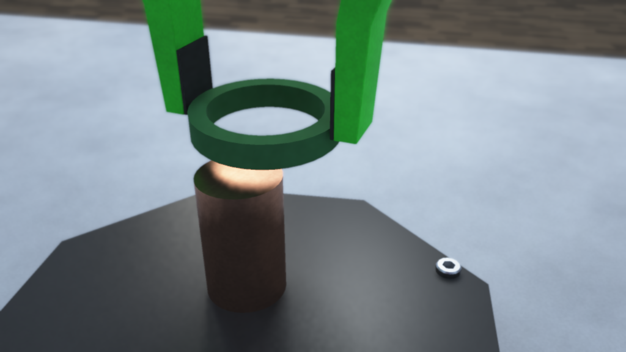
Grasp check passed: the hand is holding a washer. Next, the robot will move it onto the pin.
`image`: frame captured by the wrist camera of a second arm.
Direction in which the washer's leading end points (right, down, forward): [-0.01, 0.85, 0.53]
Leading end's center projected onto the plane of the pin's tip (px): [267, 144]
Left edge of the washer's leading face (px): [190, 135]
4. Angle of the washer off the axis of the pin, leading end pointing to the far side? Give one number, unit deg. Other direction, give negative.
+1
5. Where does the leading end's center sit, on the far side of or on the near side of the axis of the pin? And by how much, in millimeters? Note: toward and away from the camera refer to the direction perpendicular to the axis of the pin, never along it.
15.1 mm to the far side
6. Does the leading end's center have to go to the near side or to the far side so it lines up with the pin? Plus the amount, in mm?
15.1 mm to the near side
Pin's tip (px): [238, 175]
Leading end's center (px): [266, 131]
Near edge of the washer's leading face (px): [271, 170]
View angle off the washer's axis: 63°
